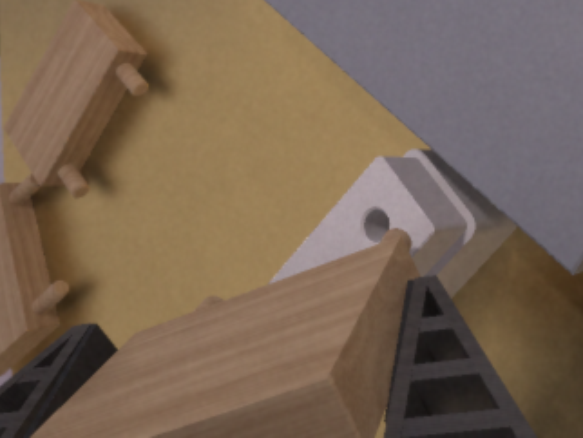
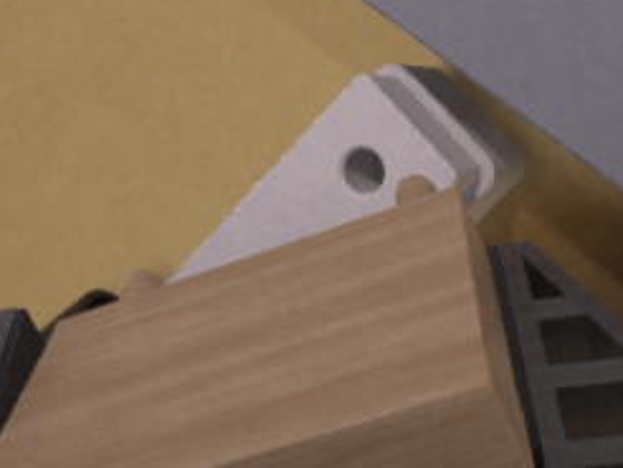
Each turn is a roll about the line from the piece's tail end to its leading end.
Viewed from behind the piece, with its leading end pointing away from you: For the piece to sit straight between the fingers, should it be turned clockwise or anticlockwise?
Clockwise

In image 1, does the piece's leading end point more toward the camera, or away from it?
Away
